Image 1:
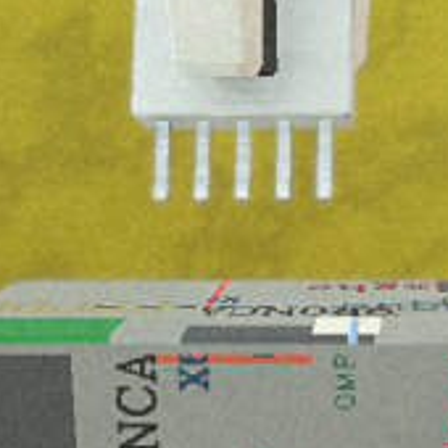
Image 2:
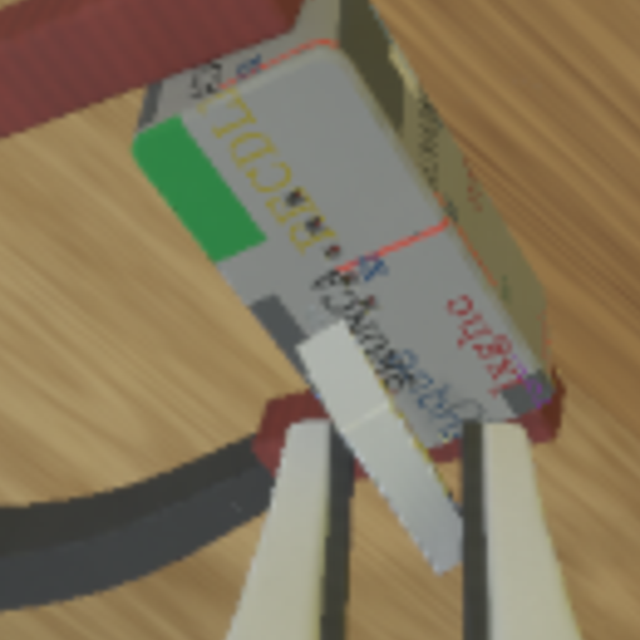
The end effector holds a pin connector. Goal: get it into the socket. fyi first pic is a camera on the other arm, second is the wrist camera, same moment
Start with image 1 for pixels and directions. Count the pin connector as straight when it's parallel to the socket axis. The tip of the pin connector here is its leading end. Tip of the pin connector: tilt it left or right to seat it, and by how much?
Right by 4°

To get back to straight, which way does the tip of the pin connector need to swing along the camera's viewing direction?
Away from the camera

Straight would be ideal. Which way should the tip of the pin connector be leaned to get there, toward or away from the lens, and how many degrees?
Away from the lens, 20°

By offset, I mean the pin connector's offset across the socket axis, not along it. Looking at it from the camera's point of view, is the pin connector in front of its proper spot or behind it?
front

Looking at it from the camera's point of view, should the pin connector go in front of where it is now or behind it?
behind

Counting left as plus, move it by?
5 mm

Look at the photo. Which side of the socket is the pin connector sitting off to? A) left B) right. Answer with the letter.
B
